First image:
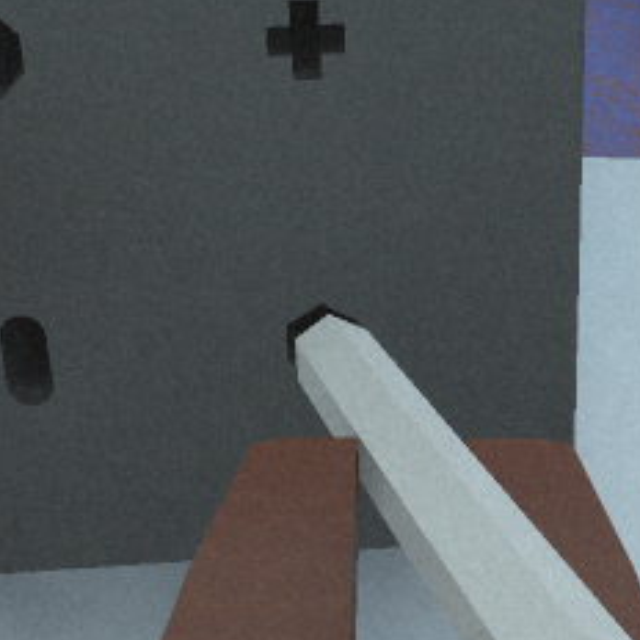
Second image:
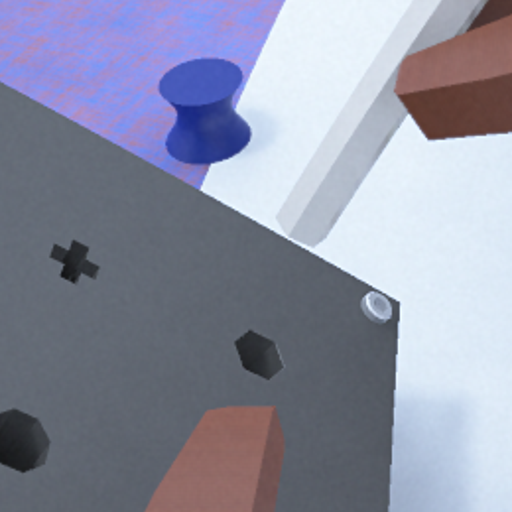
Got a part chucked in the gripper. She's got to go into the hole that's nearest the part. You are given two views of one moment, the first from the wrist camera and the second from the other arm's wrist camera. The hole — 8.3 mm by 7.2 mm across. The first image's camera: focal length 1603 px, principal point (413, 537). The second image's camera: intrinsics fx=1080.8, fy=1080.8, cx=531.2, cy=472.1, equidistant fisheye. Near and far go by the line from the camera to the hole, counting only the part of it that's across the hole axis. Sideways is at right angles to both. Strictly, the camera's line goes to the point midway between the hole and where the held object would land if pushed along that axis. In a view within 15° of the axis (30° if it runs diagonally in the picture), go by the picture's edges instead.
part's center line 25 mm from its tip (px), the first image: (398, 445)
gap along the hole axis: 23.2 mm

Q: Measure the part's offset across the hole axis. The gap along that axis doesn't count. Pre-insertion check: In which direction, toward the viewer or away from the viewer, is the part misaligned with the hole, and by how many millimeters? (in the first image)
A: Toward the viewer, 8.6 mm

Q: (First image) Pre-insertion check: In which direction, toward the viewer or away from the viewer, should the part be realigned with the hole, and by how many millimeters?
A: Away from the viewer, 8.6 mm
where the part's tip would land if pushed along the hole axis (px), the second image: (208, 326)
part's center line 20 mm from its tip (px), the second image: (380, 103)
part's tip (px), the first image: (332, 355)

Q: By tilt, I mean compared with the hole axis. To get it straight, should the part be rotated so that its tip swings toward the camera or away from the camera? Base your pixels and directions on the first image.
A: Toward the camera

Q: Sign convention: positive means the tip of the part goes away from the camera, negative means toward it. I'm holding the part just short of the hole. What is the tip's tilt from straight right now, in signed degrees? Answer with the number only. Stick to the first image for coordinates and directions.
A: 7
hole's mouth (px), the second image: (259, 354)
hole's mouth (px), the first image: (323, 343)
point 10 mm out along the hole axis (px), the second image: (298, 316)
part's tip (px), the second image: (300, 228)
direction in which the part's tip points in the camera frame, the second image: [-0.56, 0.61, 0.56]

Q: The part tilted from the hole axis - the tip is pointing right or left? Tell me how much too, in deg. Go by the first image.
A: 9 deg left

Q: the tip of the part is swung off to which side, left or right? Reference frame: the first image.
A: left
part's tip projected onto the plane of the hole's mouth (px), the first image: (323, 261)
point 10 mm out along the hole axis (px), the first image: (327, 385)

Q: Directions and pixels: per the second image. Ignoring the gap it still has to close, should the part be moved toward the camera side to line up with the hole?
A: No

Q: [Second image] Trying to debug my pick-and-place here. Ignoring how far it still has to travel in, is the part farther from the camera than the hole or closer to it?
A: Closer
